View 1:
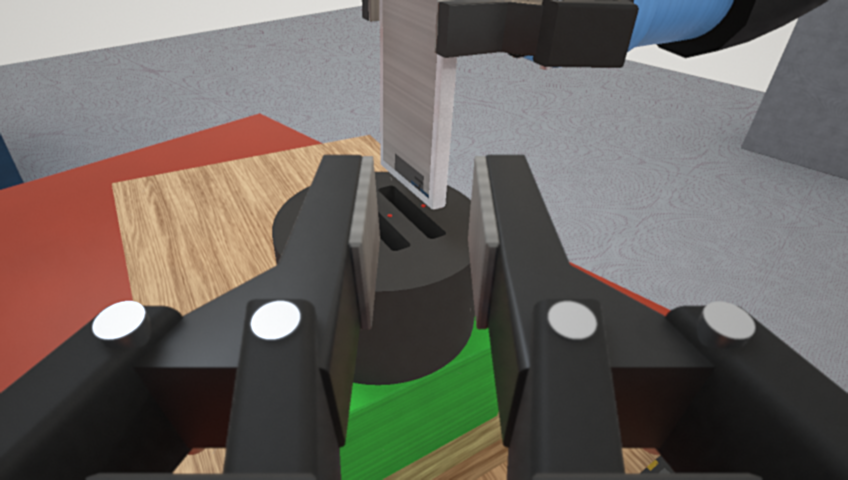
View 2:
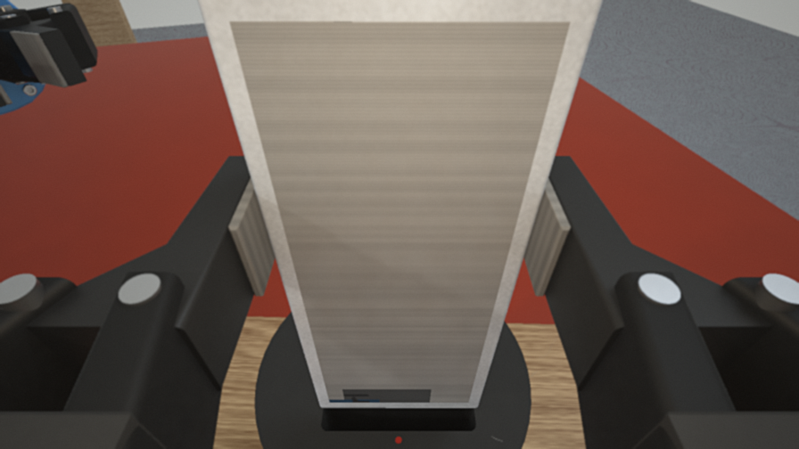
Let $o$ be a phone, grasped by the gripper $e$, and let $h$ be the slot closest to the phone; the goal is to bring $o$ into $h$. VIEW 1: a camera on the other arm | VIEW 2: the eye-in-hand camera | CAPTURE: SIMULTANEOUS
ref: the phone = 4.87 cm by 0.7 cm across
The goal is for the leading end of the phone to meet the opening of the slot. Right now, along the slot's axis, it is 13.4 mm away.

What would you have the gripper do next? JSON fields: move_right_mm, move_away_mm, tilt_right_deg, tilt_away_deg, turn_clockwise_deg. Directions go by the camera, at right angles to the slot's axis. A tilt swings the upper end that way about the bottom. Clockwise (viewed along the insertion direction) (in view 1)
{"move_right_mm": 0.1, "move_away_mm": -0.1, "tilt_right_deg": 0, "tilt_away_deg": 0, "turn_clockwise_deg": 0}
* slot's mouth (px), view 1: (410, 210)
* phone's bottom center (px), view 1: (410, 185)
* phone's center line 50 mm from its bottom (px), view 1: (414, 79)
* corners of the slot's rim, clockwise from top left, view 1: (376, 189), (392, 184), (448, 234), (430, 240)
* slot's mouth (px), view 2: (398, 416)
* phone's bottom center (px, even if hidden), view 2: (399, 398)
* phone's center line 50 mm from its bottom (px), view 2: (399, 302)
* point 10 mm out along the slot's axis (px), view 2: (398, 403)
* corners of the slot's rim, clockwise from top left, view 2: (324, 401), (473, 401), (477, 431), (320, 431)
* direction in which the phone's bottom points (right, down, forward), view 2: [0.00, 0.73, 0.68]
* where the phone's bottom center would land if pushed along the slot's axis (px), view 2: (399, 416)
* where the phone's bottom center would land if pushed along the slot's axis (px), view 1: (409, 210)
